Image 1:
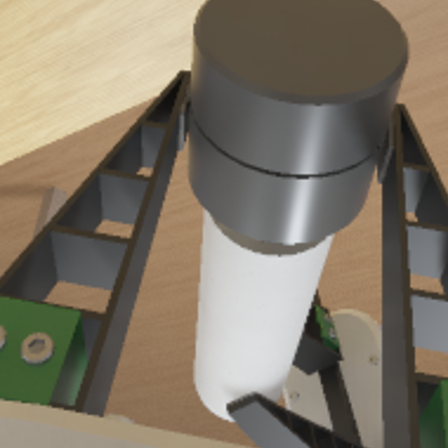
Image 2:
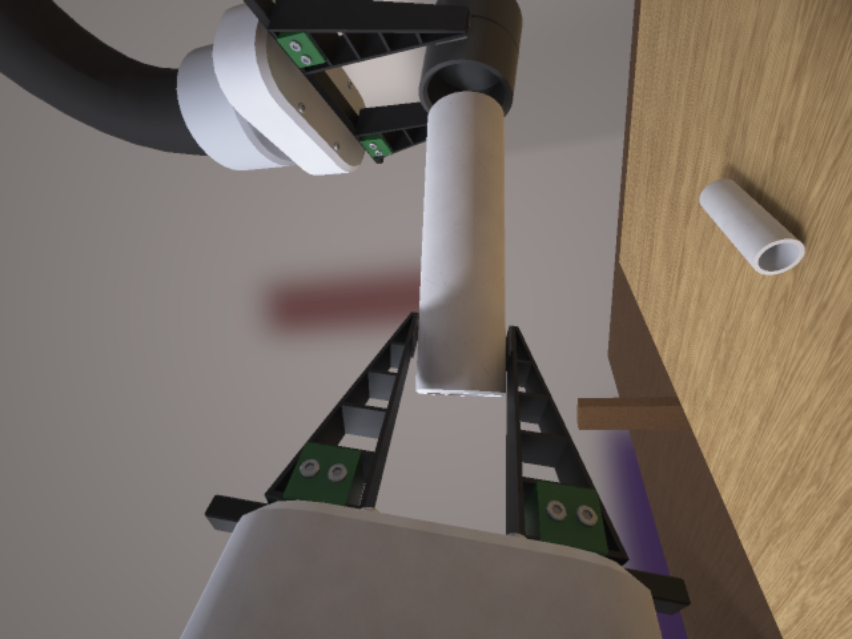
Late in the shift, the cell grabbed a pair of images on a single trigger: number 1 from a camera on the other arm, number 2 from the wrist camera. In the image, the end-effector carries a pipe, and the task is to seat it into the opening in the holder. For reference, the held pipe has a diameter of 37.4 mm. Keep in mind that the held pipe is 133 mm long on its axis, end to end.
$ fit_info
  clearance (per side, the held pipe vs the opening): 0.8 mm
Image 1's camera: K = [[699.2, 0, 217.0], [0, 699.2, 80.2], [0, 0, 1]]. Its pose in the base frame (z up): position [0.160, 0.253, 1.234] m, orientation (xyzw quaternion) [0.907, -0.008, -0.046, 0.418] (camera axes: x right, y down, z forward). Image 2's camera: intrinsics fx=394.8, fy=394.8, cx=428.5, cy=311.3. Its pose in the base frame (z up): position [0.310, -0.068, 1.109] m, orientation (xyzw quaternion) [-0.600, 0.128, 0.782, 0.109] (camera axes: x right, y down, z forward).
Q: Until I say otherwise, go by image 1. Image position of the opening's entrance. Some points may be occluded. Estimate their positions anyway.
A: [277, 168]
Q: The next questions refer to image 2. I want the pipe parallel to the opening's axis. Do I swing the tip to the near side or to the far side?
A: Near side
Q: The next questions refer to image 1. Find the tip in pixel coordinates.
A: [273, 194]
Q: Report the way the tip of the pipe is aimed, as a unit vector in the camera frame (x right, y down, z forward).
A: [0.05, -0.68, -0.73]
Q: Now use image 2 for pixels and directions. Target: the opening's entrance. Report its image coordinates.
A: [465, 98]
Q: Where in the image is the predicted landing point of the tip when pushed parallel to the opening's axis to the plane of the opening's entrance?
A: [469, 98]
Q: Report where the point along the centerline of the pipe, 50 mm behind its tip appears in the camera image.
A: [463, 213]
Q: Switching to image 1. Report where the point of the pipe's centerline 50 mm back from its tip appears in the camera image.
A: [257, 280]
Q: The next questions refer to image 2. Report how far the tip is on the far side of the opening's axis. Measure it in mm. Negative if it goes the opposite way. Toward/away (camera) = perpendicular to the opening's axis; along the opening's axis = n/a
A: -0.8
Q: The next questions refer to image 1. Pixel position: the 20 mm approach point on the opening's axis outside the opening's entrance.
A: [269, 217]
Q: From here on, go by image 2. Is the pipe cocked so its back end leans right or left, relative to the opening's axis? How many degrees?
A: Right, 6 deg
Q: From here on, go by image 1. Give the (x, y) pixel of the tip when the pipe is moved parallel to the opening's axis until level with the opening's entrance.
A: [278, 162]
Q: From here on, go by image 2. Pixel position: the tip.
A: [465, 120]
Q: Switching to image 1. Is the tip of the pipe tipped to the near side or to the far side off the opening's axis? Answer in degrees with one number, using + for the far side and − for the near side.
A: -7
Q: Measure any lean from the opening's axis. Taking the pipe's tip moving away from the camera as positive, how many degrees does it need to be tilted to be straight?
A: 7°
